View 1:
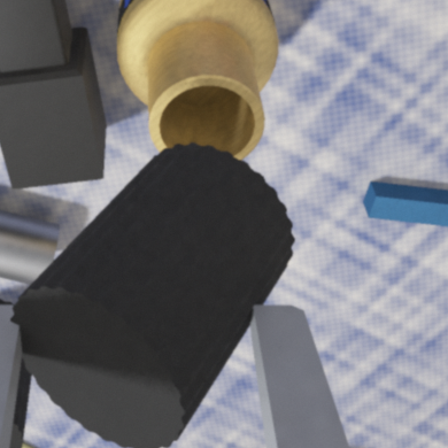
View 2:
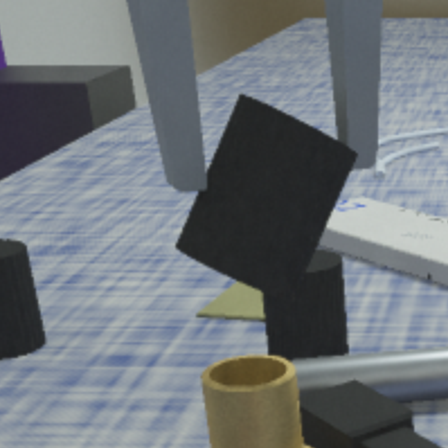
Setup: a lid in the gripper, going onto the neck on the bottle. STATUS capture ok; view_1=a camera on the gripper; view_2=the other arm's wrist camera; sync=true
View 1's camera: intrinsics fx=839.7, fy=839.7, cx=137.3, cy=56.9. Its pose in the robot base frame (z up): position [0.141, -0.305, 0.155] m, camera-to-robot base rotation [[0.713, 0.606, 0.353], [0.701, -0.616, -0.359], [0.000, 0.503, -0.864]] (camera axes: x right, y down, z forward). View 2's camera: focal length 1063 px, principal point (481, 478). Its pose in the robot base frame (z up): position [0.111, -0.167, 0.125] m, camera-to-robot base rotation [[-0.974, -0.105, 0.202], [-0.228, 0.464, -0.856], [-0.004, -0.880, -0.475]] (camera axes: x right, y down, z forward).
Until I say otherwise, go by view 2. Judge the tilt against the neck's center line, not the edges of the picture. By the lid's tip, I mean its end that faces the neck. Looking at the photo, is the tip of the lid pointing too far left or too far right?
It's pointing too far left.
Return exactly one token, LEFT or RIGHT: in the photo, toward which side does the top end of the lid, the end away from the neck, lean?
RIGHT
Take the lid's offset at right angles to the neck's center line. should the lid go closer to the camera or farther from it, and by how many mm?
closer to the camera, 1.9 mm
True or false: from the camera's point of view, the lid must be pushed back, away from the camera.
False
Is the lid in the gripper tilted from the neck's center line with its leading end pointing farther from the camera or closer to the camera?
Closer
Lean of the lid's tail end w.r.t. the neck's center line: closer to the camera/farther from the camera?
Farther
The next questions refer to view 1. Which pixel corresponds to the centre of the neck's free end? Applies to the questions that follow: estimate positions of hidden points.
(207, 125)
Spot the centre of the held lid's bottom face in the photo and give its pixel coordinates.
(215, 215)
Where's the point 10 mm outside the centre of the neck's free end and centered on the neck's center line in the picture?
(211, 162)
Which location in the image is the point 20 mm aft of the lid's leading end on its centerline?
(144, 306)
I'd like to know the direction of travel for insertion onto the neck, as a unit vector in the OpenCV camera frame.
[0.00, -0.50, 0.86]
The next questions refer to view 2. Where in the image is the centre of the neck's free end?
(248, 371)
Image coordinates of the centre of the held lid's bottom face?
(234, 274)
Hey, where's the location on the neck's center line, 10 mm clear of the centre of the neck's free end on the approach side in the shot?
(243, 325)
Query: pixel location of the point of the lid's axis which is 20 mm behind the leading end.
(275, 180)
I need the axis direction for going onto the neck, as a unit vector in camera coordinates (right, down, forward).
[0.00, 0.88, 0.48]
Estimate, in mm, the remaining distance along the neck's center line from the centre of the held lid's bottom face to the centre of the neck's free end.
20.0 mm
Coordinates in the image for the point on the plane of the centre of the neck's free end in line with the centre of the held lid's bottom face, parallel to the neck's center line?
(245, 368)
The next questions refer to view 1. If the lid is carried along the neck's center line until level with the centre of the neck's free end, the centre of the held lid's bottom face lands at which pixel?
(205, 135)
